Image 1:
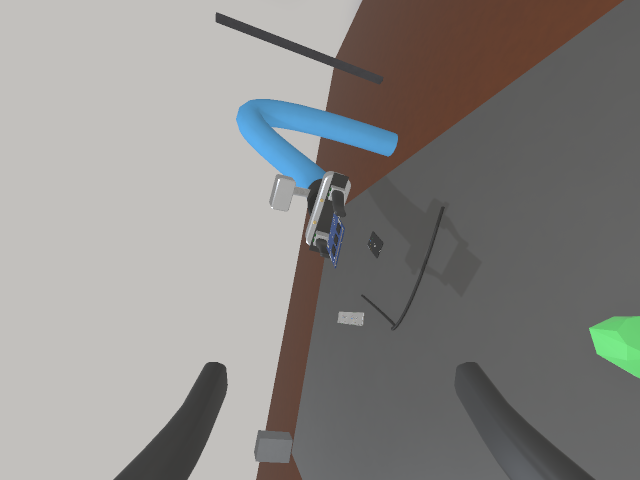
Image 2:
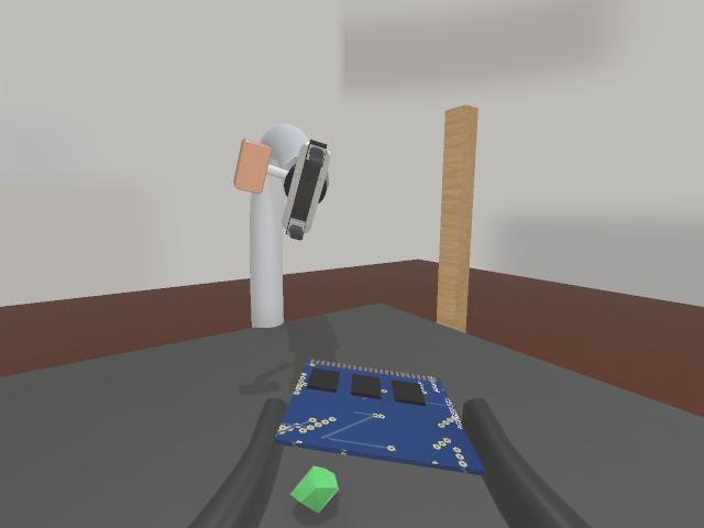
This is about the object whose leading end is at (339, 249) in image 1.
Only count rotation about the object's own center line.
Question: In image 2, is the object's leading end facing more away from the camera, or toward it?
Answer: Away
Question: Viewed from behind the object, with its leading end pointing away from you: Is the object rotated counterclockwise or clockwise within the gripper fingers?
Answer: Clockwise
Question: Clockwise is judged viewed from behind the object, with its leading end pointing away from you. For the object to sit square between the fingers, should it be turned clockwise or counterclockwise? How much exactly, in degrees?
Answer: Counterclockwise, 8.0°
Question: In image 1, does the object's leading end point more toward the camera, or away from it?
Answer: Toward
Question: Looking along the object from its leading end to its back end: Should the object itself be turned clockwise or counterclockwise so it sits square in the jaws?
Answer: Clockwise
